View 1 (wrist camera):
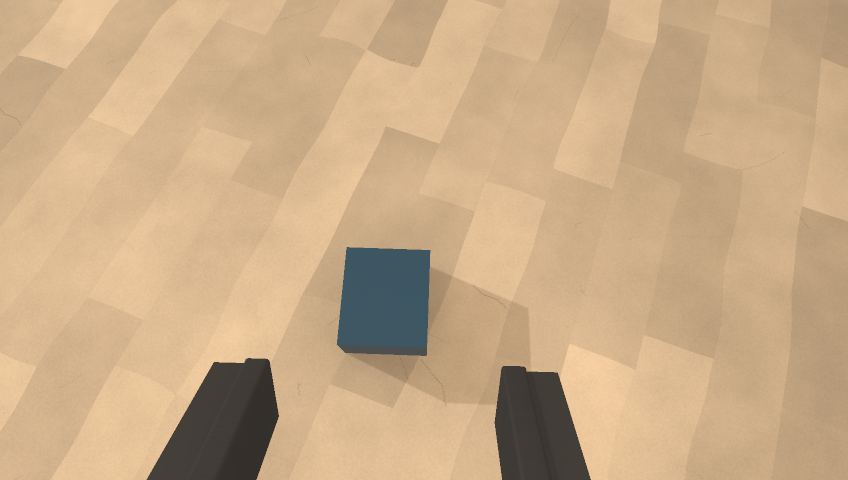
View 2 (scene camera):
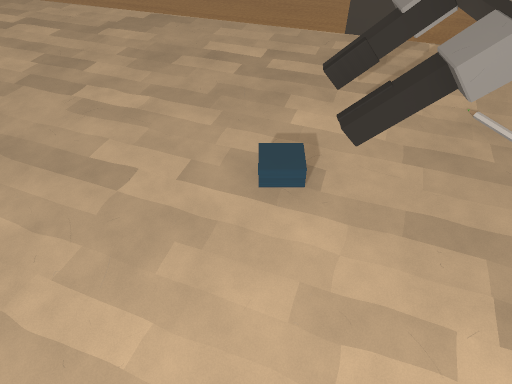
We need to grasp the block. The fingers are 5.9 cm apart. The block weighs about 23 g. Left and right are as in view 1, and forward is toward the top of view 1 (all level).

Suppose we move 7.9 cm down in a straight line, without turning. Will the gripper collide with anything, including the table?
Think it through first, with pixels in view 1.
Path of the gripper's tip: (386, 391) to (399, 407)
Height above the table: 6.6 cm to -1.3 cm
After 5.9 cm, a finger hits the table at (487, 428).
Answer: Yes
